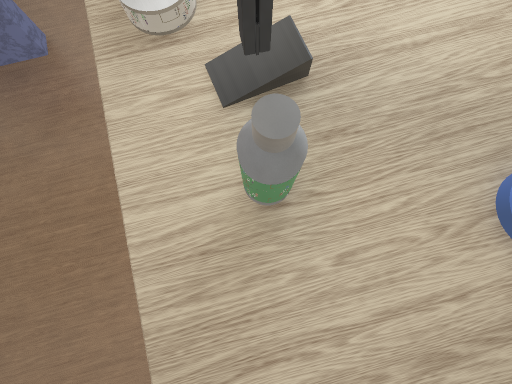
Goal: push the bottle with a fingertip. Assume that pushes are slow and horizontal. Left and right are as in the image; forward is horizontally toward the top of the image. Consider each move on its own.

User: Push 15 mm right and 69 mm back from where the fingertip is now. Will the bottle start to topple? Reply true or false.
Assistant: true

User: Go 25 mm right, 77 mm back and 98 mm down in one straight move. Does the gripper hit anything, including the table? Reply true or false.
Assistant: true

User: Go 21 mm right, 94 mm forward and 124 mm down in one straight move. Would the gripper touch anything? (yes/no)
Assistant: yes

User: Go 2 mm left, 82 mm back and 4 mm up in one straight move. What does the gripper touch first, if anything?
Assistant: The bottle
